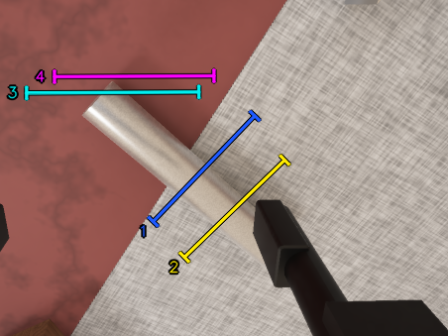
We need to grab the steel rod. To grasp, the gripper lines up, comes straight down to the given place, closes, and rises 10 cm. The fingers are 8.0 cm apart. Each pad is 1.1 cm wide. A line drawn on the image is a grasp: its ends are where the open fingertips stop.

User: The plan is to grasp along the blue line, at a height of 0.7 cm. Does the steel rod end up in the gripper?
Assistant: Yes.
